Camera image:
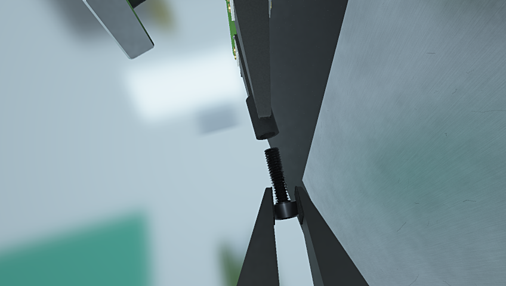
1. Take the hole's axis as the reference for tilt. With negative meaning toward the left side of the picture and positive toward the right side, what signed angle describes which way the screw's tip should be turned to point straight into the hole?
-3.9°
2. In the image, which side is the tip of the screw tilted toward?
Right
